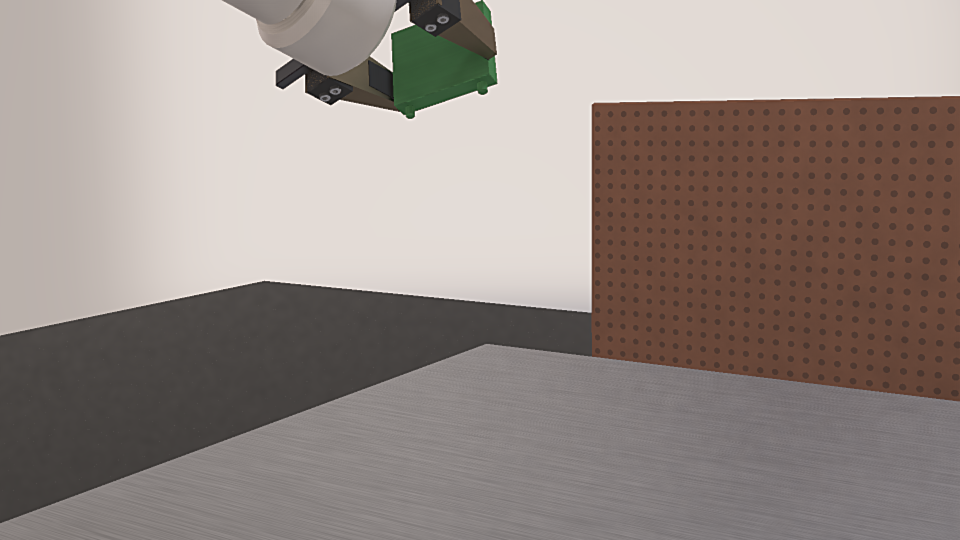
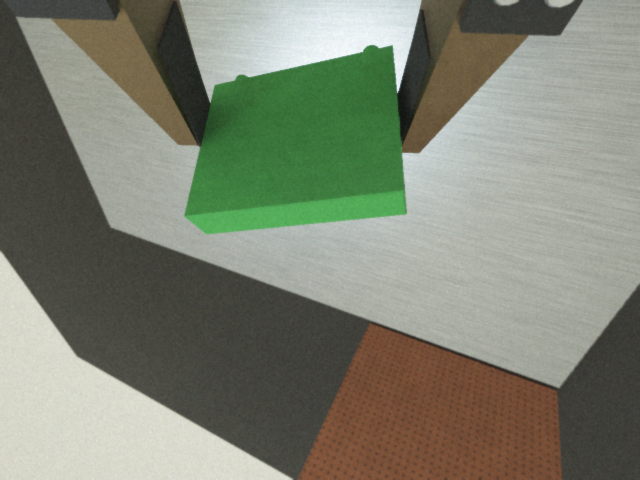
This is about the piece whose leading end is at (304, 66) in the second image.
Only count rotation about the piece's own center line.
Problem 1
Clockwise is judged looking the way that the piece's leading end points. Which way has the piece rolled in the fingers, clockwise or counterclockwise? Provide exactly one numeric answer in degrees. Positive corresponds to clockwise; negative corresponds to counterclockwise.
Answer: -17
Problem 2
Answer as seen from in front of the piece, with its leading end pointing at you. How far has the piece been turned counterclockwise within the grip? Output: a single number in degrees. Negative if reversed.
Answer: -17
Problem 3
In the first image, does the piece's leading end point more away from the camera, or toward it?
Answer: Toward
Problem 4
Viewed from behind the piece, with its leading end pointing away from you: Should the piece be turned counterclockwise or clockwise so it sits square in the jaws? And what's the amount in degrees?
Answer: Clockwise, 17°
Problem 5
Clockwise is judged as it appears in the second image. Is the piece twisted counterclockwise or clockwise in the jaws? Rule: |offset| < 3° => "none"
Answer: Counterclockwise
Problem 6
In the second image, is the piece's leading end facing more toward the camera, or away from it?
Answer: Away
